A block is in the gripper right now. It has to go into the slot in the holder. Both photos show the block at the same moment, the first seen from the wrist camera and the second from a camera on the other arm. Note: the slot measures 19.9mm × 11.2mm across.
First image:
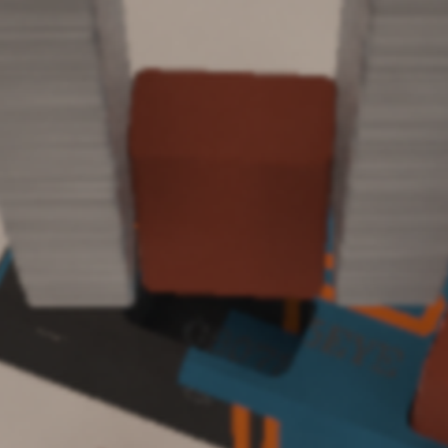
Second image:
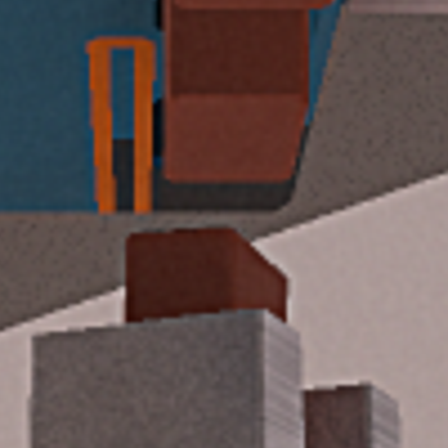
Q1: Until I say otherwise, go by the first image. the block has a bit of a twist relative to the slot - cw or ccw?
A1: ccw
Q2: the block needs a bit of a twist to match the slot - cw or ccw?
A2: cw
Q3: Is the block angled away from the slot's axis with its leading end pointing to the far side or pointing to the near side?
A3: near side
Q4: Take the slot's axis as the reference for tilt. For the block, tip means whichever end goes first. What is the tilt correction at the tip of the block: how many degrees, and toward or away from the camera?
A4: 2° away from the camera
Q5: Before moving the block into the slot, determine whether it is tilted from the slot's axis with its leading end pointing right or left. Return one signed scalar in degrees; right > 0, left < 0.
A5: 0
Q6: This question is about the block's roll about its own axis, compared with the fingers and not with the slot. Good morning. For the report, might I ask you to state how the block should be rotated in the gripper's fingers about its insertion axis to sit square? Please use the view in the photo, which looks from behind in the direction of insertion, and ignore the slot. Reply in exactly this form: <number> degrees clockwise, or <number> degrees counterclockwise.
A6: 4 degrees counterclockwise
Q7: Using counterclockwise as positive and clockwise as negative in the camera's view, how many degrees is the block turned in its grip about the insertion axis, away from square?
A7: -4°
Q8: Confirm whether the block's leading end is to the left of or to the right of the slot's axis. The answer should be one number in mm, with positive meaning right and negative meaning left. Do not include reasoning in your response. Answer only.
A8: 1.7
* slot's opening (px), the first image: [219, 308]
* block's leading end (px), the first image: [234, 253]
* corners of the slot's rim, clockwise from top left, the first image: [158, 236], [323, 298], [283, 382], [116, 318]
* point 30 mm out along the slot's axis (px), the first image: [215, 152]
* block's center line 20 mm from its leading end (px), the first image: [232, 136]
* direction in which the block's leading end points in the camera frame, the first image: [0.02, 0.37, 0.93]
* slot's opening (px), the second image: [213, 134]
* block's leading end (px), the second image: [209, 256]
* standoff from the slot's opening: 12.0 mm
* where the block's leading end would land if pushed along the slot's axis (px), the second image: [208, 128]
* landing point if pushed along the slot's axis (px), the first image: [235, 309]
